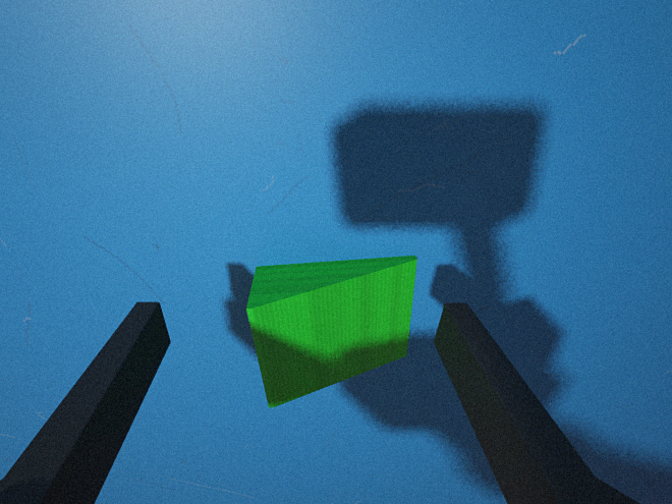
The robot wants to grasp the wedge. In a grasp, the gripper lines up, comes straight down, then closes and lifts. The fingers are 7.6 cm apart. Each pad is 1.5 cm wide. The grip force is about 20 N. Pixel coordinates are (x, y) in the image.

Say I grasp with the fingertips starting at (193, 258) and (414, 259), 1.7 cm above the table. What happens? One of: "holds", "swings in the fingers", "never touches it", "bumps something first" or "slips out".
never touches it
